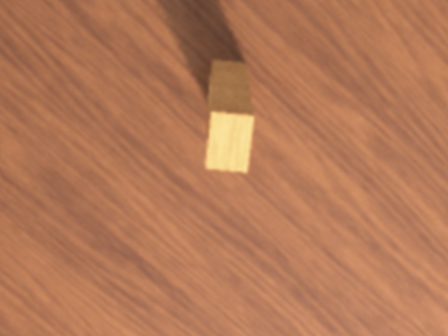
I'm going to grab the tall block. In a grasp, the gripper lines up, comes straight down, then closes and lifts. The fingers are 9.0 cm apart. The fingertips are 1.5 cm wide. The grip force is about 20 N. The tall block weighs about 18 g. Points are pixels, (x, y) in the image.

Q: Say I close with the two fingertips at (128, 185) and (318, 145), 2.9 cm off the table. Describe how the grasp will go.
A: The fingers miss it, and close on air.
